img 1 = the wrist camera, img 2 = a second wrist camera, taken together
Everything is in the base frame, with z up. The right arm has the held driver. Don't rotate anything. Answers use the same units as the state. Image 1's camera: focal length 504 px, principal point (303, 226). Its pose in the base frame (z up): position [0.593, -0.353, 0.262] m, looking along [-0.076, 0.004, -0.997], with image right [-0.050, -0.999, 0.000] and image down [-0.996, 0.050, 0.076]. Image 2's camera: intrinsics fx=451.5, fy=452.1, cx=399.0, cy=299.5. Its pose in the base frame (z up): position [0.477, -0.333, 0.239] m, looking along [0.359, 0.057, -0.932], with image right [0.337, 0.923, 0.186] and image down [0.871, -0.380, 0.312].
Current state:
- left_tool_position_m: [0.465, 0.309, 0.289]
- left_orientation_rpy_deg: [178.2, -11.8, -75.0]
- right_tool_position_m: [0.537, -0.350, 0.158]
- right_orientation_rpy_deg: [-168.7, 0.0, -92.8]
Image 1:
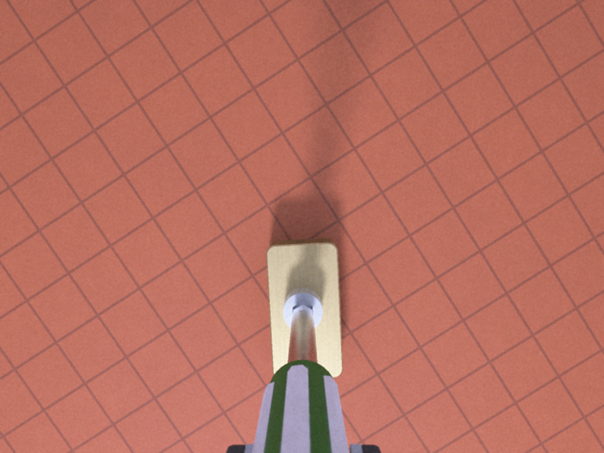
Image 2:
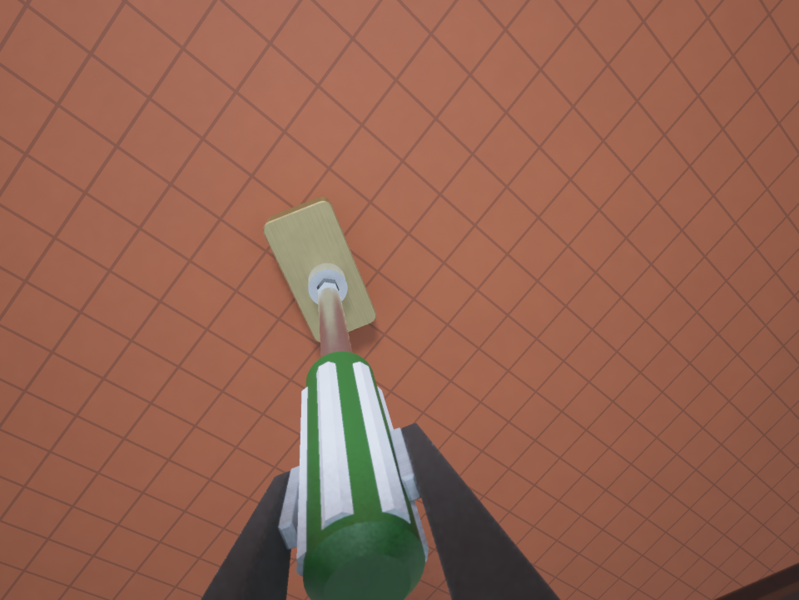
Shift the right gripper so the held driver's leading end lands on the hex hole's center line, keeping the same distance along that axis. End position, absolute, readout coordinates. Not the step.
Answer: [0.537, -0.350, 0.158]
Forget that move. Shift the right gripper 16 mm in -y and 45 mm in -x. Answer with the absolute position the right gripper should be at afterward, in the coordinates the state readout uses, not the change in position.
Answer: [0.492, -0.366, 0.158]
